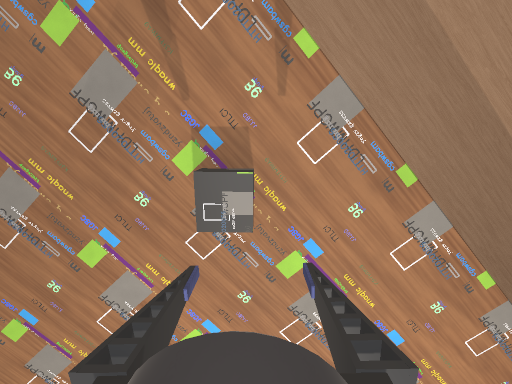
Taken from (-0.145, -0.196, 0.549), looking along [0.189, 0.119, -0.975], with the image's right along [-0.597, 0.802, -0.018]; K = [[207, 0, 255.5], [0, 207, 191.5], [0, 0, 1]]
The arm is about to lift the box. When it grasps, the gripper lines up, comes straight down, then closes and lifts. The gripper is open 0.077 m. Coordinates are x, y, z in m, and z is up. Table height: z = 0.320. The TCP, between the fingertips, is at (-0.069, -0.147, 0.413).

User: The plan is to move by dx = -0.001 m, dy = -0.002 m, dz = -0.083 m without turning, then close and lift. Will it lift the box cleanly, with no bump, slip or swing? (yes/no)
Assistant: no

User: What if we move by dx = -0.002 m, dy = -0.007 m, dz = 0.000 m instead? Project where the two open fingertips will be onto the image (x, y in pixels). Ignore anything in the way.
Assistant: (193, 263) and (297, 260)

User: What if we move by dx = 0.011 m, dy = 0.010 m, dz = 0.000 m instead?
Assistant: (201, 287) and (303, 285)

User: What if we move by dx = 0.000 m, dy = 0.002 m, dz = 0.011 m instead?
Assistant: (197, 281) and (308, 278)

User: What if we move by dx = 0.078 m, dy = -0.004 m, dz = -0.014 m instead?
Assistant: (151, 320) and (238, 318)
